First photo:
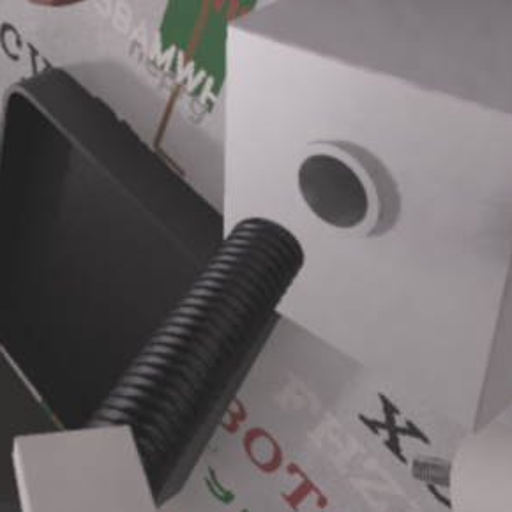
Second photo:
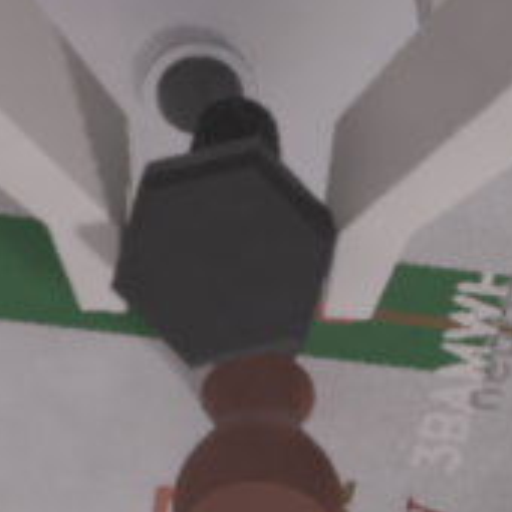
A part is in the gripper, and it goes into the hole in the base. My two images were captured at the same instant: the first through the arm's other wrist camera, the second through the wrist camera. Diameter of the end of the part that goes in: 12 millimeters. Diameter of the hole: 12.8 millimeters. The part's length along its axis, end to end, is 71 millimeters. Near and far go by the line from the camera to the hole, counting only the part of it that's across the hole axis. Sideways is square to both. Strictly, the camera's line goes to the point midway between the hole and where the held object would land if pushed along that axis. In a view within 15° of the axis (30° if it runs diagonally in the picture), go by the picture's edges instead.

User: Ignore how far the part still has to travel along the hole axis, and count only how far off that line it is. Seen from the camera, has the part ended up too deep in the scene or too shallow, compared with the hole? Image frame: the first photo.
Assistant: Too deep
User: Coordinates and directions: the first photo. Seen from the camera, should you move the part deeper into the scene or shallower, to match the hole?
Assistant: Shallower
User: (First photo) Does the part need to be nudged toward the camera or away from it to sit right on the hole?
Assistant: Toward it
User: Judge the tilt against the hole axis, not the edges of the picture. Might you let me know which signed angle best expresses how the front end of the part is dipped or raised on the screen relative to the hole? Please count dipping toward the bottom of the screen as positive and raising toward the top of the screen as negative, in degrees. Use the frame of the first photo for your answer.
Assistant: -16°
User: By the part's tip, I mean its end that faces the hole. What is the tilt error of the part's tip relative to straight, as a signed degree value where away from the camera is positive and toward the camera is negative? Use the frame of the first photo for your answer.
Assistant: +9°
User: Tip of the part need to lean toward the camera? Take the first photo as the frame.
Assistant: Yes
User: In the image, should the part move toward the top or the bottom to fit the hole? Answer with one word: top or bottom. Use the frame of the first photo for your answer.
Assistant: top
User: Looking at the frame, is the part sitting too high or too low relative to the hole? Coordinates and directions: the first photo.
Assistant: Too low
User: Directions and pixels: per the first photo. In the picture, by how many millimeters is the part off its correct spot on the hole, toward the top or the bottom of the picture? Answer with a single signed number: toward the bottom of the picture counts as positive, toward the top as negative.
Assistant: +2.2 mm
